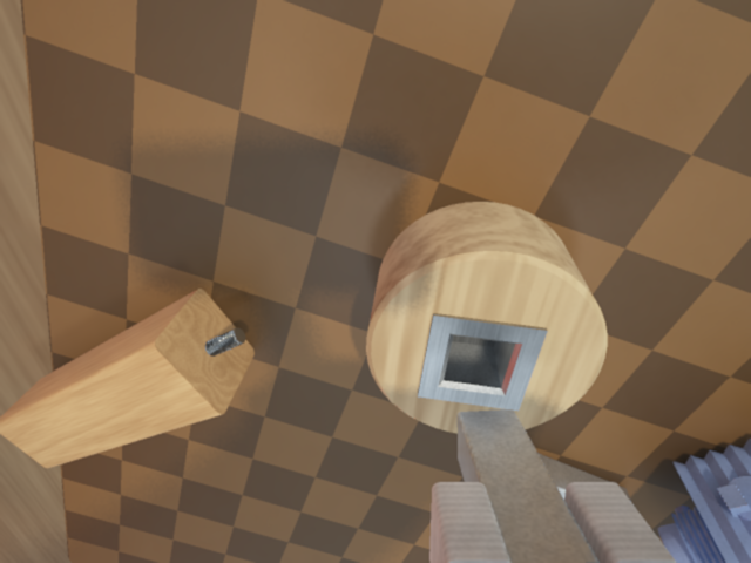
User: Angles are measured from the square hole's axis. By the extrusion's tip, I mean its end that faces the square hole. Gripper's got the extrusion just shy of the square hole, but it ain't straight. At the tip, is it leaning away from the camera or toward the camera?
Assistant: Away
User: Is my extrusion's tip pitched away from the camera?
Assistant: Yes.
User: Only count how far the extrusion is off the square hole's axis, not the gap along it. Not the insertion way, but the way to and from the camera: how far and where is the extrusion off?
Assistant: 13 mm too far from the camera
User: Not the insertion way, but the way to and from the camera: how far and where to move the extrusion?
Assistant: 13 mm closer to the camera
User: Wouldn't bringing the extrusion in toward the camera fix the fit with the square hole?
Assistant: Yes
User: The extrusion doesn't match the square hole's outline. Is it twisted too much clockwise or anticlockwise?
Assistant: anticlockwise
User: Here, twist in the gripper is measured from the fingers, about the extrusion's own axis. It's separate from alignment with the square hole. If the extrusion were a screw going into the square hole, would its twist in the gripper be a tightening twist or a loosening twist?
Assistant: It would be a loosening twist of 3 degrees.
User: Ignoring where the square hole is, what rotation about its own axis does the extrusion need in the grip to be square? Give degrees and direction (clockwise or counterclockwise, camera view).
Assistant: 3° clockwise
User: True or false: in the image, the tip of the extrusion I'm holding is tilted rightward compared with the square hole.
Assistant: False
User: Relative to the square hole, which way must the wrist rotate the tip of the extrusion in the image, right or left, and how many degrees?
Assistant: Right, 9 degrees
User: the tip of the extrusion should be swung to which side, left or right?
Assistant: right
